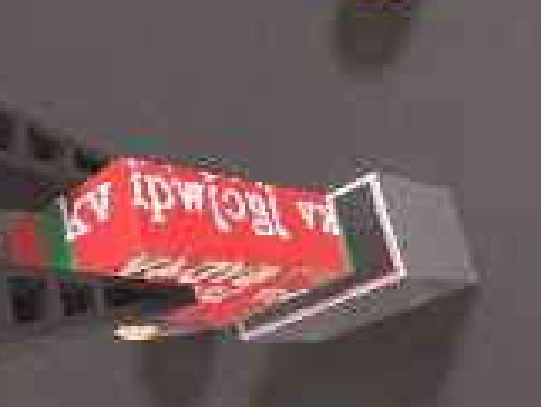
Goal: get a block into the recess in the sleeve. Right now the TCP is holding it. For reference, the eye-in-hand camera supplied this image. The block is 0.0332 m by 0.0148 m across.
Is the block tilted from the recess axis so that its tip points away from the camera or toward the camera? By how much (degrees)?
0°

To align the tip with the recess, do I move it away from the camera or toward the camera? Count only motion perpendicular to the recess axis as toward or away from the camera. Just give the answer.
toward

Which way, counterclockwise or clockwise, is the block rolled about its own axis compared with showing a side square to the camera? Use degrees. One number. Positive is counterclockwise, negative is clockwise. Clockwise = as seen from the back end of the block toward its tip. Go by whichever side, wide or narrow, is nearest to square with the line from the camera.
25

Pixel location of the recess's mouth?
[302, 260]

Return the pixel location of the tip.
[275, 266]

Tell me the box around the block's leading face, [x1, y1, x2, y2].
[205, 197, 355, 328]

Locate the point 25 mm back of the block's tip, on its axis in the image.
[189, 258]

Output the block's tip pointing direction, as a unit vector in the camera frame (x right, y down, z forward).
[0.71, 0.04, 0.70]

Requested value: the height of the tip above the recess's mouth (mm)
0

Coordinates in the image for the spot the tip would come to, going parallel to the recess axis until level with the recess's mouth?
[276, 266]

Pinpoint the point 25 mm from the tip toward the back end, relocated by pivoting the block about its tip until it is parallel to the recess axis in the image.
[190, 258]
